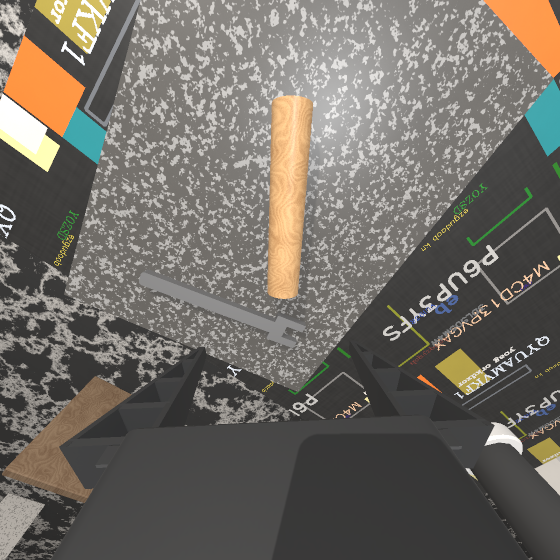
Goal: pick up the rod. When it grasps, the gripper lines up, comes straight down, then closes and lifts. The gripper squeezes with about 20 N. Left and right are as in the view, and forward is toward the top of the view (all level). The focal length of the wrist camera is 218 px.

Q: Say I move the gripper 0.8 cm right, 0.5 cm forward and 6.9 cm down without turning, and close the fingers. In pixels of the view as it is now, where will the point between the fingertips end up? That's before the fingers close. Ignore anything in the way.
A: (285, 290)

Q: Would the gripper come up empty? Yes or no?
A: Yes
